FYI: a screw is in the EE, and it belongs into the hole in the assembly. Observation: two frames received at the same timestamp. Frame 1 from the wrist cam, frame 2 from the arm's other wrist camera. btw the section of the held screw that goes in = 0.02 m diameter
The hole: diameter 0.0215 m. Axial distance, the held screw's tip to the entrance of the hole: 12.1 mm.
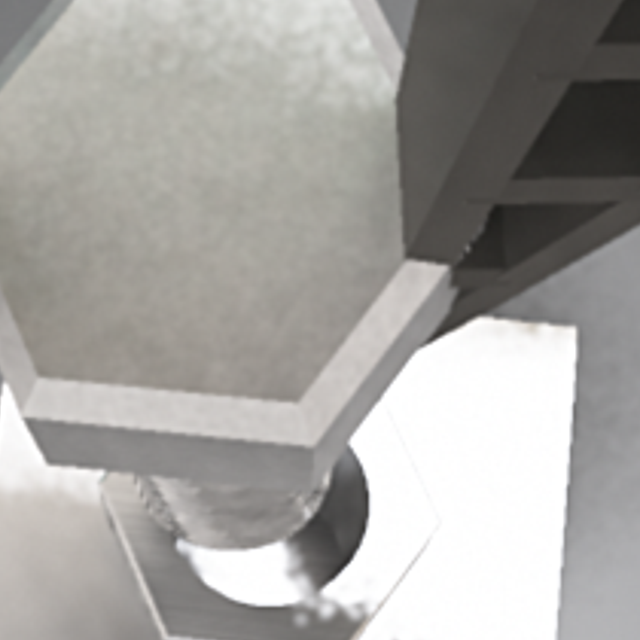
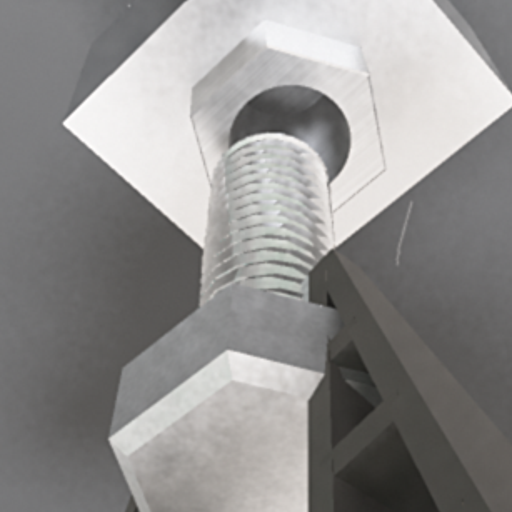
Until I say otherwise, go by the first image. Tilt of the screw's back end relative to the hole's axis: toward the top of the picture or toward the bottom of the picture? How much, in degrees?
0 degrees
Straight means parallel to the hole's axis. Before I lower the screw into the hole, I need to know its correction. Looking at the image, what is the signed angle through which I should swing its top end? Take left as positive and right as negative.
-3°
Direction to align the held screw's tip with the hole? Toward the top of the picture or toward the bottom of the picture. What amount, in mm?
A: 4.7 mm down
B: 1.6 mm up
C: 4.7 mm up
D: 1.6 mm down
D
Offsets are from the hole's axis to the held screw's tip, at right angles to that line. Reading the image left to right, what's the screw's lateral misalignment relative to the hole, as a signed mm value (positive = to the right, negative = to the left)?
-3.9 mm
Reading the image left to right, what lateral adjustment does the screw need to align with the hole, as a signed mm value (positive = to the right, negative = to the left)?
+3.9 mm
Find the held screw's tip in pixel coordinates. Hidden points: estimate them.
[234, 459]
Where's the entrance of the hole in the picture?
[269, 501]
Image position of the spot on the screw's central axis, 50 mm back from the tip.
[209, 287]
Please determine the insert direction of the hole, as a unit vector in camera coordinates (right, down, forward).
[0.02, 0.25, 0.97]
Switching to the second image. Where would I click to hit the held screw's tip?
[270, 184]
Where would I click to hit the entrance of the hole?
[289, 143]
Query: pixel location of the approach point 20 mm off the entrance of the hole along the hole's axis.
[295, 195]
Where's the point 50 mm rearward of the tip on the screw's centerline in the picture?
[268, 375]
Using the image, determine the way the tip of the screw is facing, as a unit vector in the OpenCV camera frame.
[0.02, -0.59, 0.81]
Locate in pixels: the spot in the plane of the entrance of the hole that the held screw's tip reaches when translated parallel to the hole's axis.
[268, 154]
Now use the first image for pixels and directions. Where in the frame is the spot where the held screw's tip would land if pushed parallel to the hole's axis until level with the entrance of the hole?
[231, 487]
